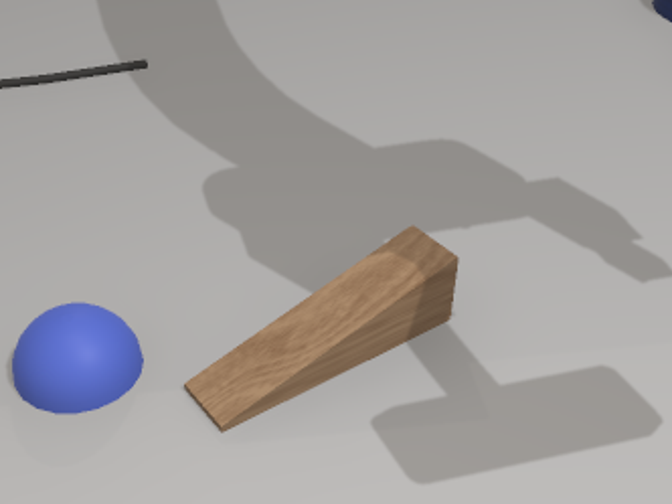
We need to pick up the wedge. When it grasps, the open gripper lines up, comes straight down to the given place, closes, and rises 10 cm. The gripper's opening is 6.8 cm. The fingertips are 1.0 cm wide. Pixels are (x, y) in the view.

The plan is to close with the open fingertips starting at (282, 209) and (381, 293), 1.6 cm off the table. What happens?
A finger hits the wedge on the way in.
